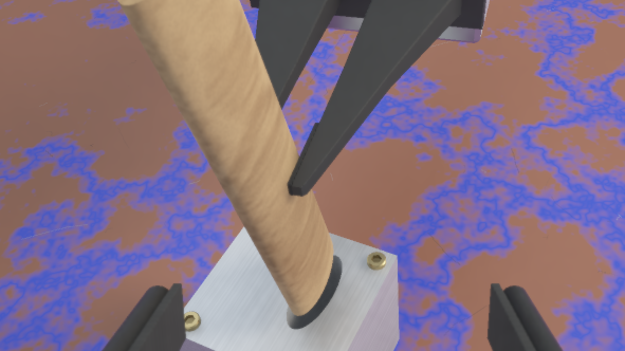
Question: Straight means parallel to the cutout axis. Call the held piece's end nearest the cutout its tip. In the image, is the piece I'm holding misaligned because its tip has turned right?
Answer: Yes
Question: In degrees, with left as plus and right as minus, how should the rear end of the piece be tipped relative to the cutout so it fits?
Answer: -7.6°
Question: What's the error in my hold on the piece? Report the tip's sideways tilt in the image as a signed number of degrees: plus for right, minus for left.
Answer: 7.6°
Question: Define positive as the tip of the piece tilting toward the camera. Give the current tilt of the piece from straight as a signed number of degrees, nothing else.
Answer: -2.8
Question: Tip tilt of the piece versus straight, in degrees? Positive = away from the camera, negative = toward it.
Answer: +2.8°
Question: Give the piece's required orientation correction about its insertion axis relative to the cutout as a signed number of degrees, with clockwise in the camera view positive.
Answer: 10.1°
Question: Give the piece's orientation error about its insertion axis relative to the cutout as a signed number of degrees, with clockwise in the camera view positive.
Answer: -10.1°
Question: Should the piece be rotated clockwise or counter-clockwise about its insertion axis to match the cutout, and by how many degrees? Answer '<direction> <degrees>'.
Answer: clockwise 10.1
